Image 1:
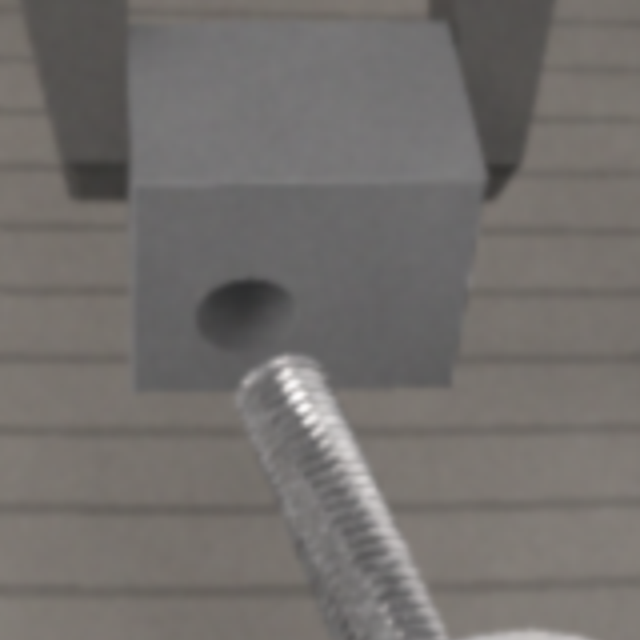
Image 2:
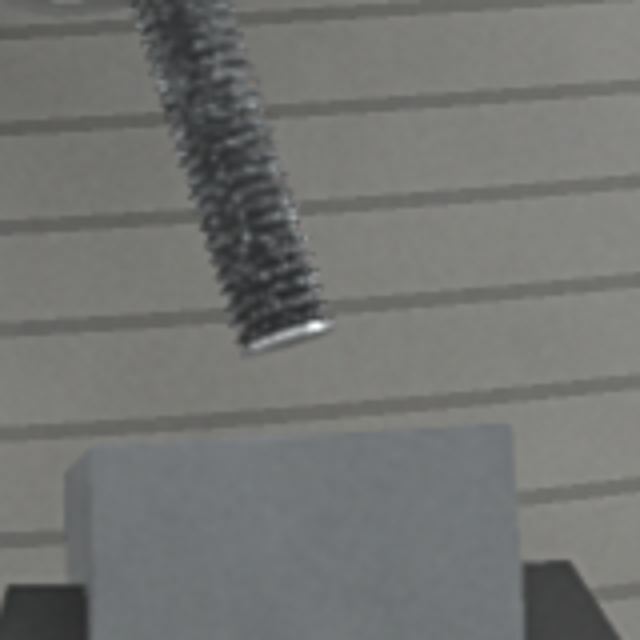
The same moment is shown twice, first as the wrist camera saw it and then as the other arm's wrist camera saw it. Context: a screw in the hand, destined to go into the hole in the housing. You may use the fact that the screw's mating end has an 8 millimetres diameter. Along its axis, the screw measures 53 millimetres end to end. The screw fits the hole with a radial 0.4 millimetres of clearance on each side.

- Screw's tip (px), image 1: (280, 388)
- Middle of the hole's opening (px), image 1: (246, 316)
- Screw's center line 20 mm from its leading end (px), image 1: (363, 577)
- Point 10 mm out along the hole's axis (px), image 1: (253, 403)
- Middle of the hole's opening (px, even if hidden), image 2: (325, 450)
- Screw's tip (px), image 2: (288, 343)
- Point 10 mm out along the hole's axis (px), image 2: (317, 317)
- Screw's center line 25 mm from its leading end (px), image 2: (190, 34)
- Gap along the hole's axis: 8.1 mm
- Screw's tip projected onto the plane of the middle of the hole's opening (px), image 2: (294, 452)
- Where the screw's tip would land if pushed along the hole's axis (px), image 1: (273, 318)

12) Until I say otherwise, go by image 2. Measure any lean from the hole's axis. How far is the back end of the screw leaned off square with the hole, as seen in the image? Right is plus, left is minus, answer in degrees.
-13.9°

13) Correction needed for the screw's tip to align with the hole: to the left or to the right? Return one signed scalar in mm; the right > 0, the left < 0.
2.3

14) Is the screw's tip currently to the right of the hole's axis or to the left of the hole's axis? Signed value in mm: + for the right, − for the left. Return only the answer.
-2.3

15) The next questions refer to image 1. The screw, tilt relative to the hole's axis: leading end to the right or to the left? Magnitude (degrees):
Left, 14.0°

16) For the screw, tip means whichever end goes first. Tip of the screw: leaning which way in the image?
Left
